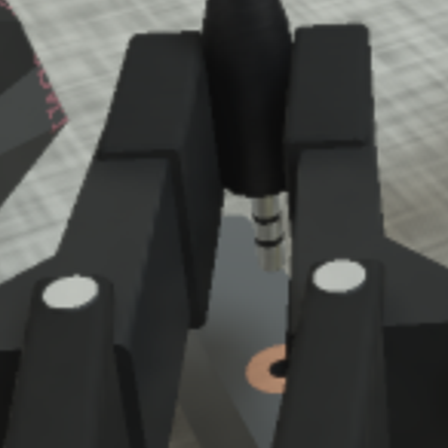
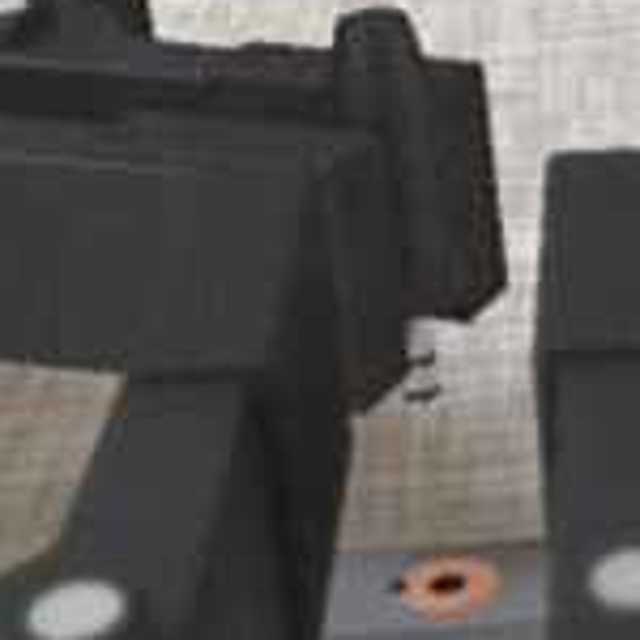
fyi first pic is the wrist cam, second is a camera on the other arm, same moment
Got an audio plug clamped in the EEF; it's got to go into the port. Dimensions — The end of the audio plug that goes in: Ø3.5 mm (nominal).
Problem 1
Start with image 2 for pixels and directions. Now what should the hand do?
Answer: It's lined up and straight, so push it straight in.
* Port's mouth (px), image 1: [283, 368]
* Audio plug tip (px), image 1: [272, 266]
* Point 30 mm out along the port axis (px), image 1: [263, 178]
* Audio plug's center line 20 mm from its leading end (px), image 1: [257, 132]
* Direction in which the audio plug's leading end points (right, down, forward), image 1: [0.00, 0.88, 0.48]
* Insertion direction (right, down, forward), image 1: [0.00, 0.88, 0.47]
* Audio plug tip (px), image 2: [427, 432]
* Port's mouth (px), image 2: [447, 584]
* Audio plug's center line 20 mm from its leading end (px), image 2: [401, 239]
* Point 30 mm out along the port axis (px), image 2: [410, 305]
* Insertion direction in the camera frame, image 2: [0.04, 0.93, 0.37]
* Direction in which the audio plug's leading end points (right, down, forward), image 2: [0.05, 0.93, 0.37]
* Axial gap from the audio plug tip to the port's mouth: 17 mm
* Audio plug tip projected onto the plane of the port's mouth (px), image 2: [447, 584]
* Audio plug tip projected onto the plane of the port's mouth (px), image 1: [283, 368]
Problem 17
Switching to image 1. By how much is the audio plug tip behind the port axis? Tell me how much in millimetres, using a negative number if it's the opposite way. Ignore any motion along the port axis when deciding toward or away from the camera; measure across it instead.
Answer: 0
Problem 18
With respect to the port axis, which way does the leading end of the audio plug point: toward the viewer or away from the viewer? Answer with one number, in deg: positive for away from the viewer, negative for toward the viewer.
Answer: 0.3
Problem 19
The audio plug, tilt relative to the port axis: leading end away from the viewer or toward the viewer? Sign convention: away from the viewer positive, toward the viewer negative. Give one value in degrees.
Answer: 0.3
